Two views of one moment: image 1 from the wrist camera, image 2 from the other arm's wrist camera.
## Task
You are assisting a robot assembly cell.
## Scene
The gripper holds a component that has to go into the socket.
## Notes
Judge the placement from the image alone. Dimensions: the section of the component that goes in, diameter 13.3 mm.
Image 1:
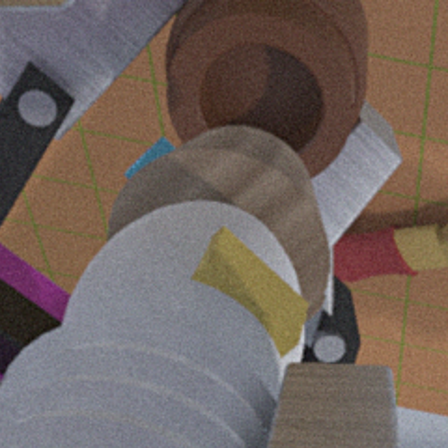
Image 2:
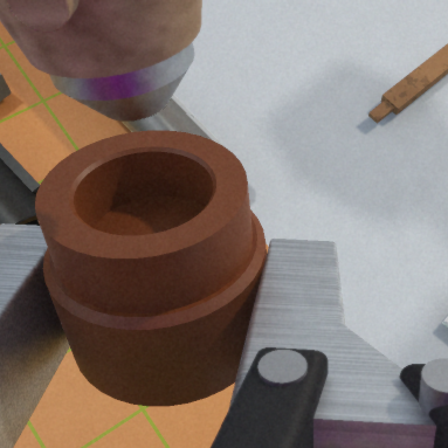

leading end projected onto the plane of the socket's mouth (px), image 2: (155, 198)
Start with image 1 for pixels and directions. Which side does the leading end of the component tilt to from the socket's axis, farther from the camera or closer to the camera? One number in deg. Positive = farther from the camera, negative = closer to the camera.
3
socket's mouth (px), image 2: (143, 188)
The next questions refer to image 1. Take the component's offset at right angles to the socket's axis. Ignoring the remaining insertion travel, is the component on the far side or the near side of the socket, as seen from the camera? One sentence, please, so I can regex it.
It is on the far side.
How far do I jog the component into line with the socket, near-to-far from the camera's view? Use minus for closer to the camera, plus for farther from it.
-2.3 mm
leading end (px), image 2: (136, 103)
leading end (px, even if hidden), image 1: (253, 167)
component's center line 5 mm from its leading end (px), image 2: (121, 55)
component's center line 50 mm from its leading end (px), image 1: (157, 411)
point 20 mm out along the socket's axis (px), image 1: (245, 183)
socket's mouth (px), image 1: (260, 105)
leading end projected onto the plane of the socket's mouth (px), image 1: (262, 123)
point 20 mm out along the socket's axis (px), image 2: (105, 13)
